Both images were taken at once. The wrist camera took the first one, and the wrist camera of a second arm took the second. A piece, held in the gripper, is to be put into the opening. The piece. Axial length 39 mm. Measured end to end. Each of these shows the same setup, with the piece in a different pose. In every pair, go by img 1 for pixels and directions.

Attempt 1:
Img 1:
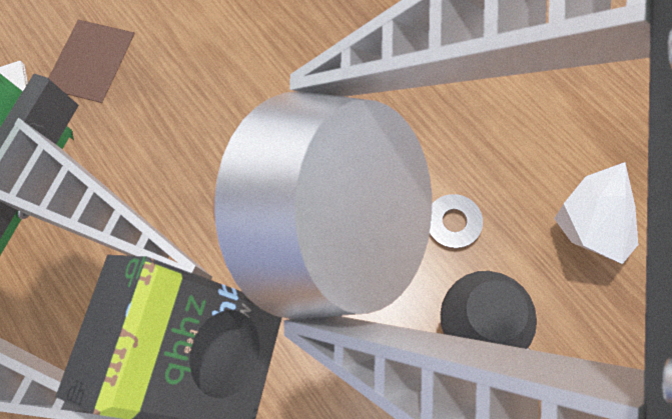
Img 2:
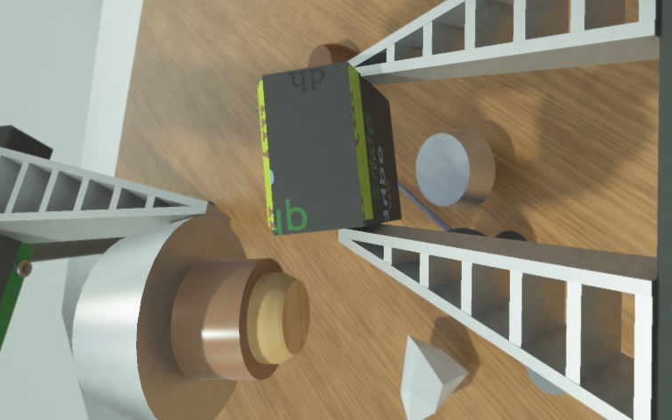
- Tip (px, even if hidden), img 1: (240, 203)
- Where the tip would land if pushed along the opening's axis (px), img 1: (237, 203)

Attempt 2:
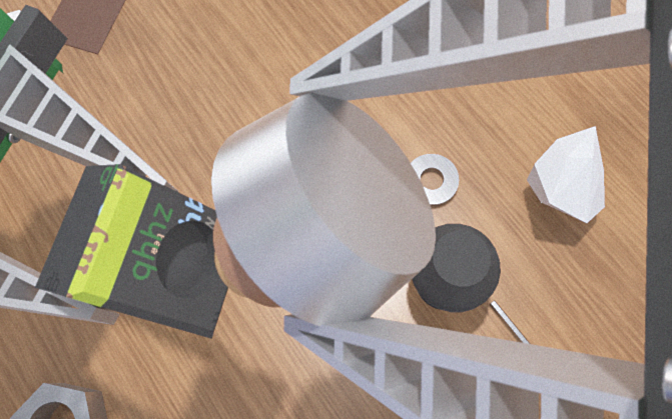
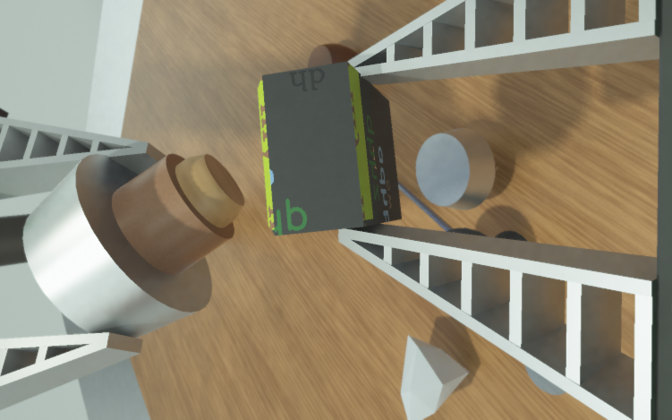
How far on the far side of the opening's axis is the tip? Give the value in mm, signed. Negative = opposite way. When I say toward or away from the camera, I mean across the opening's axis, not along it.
0
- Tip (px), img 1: (243, 266)
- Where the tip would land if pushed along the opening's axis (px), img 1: (191, 258)

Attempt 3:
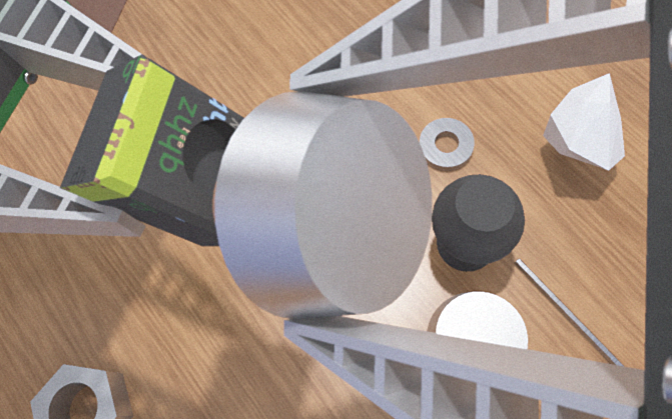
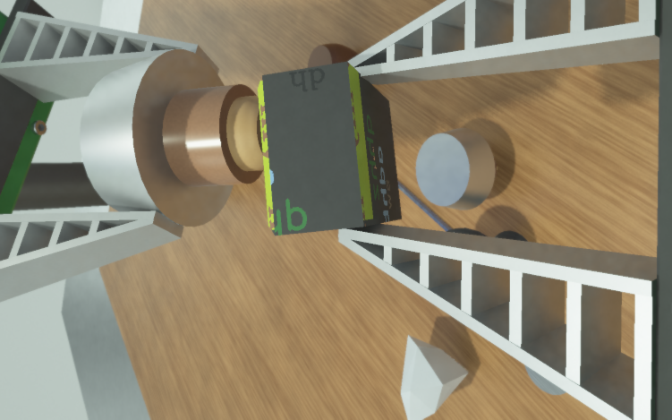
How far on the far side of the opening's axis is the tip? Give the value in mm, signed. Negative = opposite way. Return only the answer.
-2
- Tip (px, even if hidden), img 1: (240, 203)
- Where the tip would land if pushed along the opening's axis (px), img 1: (216, 205)
